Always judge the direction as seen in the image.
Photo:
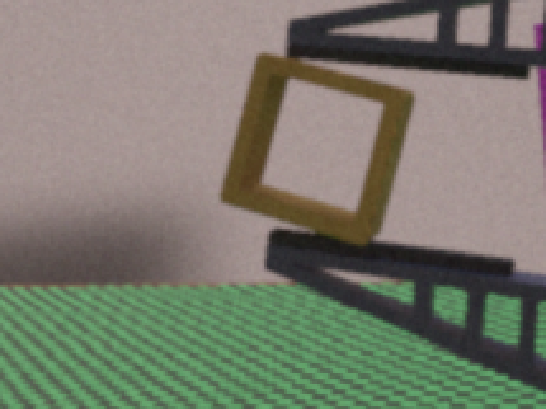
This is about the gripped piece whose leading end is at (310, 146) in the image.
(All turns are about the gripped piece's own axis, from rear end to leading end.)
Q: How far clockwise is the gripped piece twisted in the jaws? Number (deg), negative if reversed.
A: +9
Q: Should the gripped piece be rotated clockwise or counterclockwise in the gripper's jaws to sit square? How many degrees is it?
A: 9° counterclockwise
